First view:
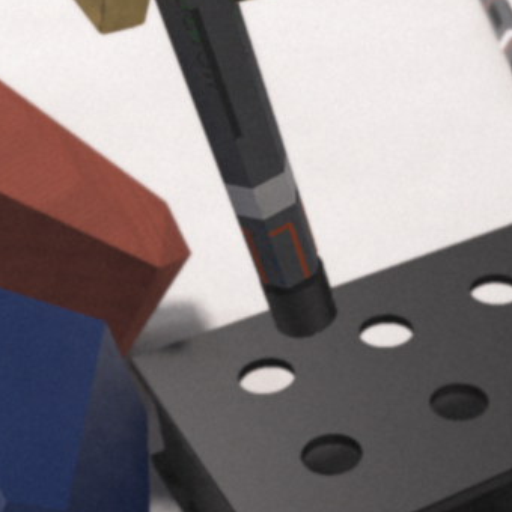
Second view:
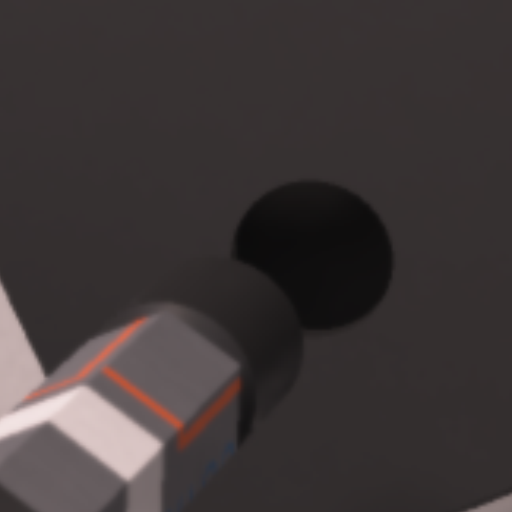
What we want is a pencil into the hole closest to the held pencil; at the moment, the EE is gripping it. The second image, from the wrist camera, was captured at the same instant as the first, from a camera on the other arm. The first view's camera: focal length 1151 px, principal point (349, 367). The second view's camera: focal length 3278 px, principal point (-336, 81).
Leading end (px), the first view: (307, 319)
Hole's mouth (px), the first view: (331, 454)
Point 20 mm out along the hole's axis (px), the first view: (322, 348)
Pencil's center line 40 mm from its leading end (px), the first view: (221, 70)
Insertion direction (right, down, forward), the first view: [0.06, 0.79, 0.61]
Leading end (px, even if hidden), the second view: (225, 332)
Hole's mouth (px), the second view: (311, 259)
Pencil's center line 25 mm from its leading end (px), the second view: (55, 501)
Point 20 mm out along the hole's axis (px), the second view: (268, 325)
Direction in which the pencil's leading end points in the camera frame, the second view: [0.46, -0.24, 0.86]
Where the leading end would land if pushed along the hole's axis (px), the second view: (283, 250)
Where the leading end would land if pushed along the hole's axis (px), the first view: (320, 452)

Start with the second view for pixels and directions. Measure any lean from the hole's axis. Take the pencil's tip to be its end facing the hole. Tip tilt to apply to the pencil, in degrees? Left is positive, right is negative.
+10°

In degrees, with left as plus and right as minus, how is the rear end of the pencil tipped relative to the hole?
+10°

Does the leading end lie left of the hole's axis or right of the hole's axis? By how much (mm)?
Left, 2 mm

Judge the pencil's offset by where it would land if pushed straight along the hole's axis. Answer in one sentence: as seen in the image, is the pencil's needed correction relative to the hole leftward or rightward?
Its needed correction is rightward.

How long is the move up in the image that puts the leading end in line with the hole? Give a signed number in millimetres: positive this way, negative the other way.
0

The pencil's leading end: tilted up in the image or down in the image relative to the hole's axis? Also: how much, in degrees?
Up, 7°

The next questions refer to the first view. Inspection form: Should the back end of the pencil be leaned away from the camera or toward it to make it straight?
The back end should be leaned 7° away from the camera.
